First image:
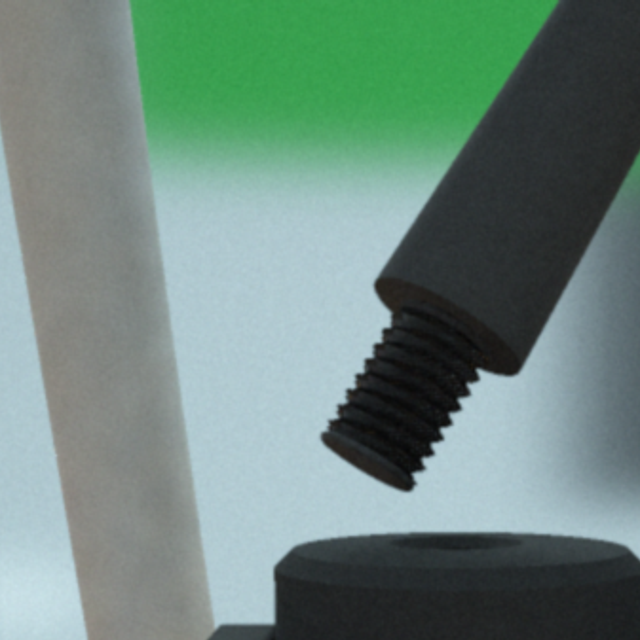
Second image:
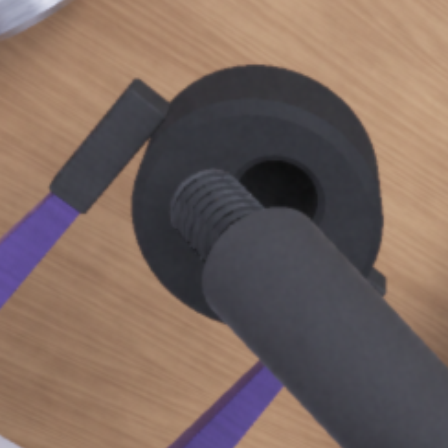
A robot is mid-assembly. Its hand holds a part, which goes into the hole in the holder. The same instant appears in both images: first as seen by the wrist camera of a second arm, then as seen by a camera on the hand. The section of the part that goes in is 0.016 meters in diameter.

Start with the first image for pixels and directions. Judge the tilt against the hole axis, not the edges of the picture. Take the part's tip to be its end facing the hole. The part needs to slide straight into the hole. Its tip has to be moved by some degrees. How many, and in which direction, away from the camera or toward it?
13 degrees, away from the camera.

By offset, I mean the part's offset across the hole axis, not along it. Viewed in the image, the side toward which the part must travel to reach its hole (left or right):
Right

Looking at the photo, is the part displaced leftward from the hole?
Yes

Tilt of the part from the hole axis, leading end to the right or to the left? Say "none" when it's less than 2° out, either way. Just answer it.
Left

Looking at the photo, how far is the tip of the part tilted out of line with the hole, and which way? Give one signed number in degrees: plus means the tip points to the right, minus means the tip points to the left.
-31°

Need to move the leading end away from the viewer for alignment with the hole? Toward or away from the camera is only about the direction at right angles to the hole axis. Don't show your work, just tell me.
Yes

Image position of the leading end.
(365, 465)

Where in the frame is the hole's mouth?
(455, 542)

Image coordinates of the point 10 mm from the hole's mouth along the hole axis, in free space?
(455, 475)

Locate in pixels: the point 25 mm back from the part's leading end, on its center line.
(452, 319)

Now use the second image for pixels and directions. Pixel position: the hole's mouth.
(276, 202)

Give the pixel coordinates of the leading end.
(204, 203)

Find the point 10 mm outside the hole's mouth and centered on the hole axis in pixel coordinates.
(274, 221)

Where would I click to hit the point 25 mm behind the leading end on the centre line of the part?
(267, 270)

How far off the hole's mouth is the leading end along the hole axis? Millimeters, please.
11.6 mm

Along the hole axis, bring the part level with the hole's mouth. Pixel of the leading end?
(209, 181)

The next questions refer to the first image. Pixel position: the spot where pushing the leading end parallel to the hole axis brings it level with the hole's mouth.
(365, 546)
